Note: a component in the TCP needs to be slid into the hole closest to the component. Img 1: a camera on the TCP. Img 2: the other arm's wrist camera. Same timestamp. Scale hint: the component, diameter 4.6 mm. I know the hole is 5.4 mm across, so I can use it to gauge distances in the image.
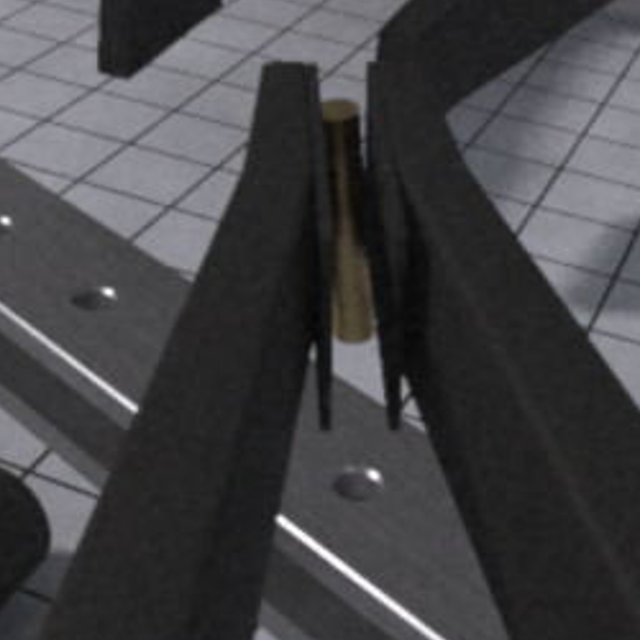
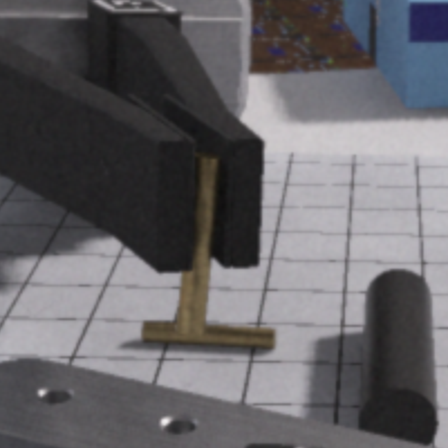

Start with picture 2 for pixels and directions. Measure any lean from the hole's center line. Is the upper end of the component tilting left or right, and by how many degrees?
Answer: Right, 8 degrees

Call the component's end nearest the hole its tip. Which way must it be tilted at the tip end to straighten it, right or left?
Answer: right

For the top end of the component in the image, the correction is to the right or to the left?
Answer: left

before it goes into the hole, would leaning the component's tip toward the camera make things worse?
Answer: yes

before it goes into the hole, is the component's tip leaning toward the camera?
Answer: yes

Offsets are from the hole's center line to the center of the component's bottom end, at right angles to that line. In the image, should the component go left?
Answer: Yes

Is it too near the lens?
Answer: Yes

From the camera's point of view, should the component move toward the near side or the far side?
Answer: Toward the far side.

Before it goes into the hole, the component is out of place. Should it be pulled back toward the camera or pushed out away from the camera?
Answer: Pushed out
